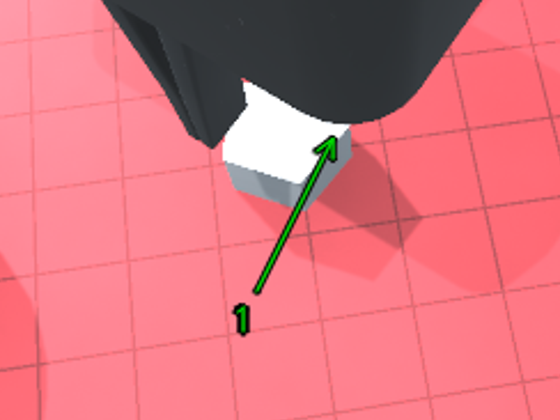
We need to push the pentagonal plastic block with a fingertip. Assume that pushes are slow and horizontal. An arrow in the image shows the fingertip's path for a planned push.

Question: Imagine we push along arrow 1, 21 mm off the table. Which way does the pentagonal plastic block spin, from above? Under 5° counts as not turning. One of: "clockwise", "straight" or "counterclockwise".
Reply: counterclockwise
